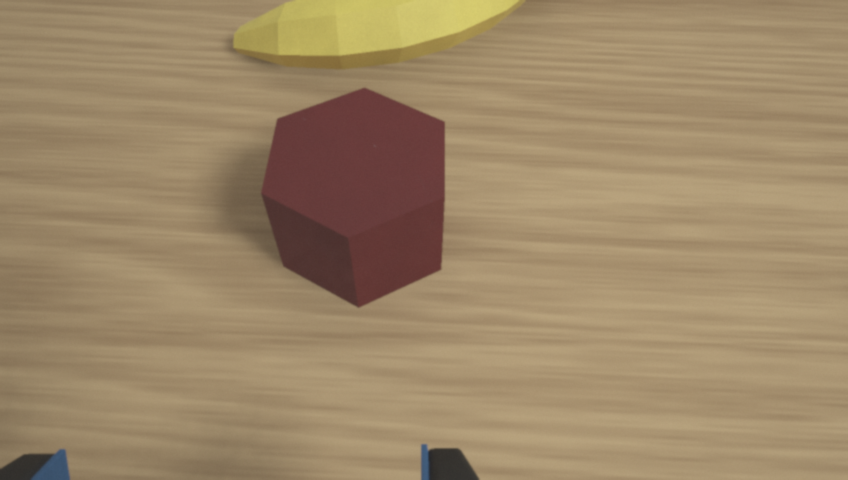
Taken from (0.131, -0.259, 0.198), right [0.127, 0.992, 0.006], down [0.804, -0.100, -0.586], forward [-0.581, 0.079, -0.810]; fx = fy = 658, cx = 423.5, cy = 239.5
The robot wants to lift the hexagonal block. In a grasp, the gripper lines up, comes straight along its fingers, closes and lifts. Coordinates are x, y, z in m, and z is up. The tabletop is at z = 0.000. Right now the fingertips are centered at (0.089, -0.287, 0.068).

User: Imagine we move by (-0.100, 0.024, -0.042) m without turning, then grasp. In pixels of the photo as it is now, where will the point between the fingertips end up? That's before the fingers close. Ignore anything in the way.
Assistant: (353, 201)

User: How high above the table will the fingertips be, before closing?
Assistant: 0.026 m

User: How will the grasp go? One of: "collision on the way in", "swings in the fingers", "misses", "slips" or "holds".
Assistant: holds
